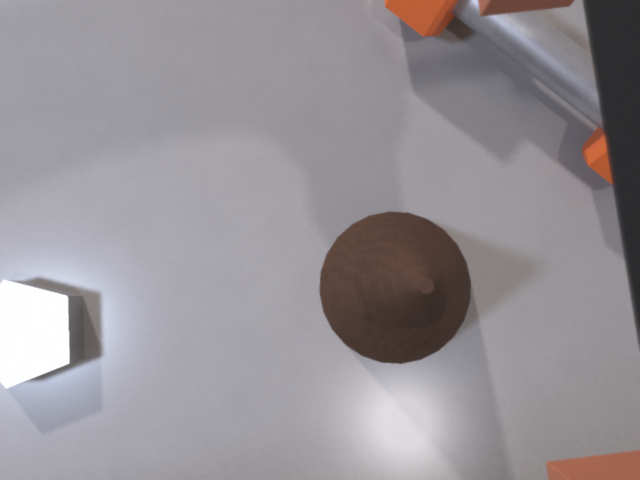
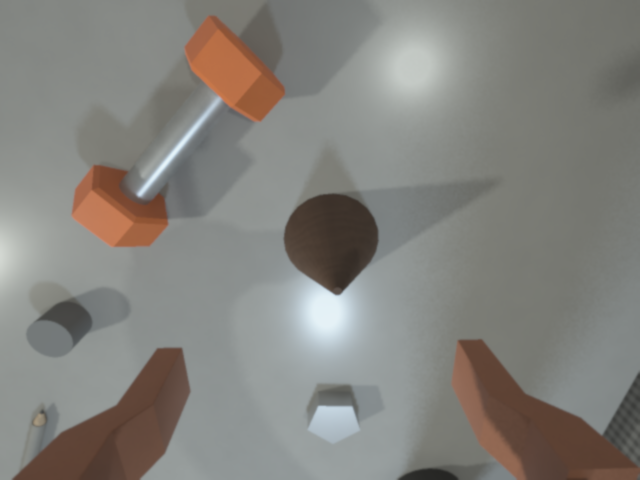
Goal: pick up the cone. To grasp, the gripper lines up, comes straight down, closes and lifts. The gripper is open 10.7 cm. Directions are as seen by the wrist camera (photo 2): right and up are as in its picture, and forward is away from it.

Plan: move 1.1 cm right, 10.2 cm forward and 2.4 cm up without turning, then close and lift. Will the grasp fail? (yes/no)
no

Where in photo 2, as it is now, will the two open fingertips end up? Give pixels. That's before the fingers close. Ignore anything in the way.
(257, 282) and (415, 278)
